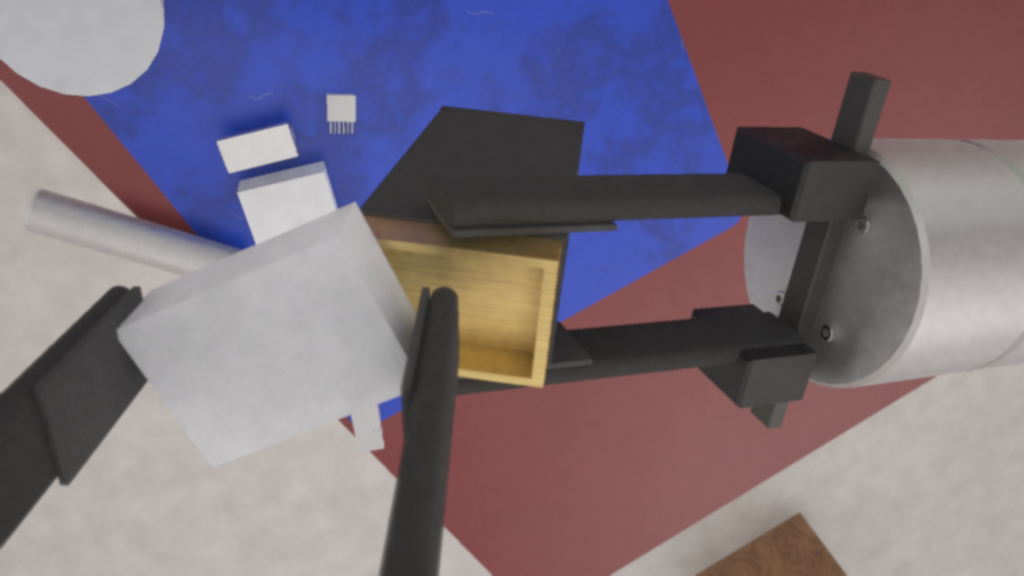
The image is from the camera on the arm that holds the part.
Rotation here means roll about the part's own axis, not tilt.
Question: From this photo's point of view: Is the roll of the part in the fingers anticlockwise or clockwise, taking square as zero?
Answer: anticlockwise
